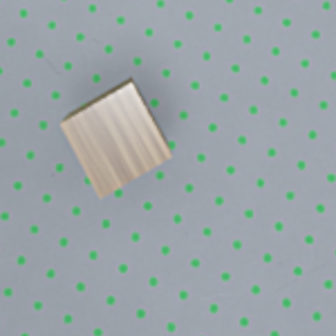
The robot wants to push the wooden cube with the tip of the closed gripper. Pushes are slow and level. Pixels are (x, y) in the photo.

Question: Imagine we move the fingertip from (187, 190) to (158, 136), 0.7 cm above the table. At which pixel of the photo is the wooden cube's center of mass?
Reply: (116, 133)

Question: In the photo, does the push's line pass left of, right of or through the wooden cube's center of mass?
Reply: Right of it

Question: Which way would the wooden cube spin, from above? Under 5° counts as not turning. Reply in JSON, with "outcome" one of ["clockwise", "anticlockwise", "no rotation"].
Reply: {"outcome": "anticlockwise"}
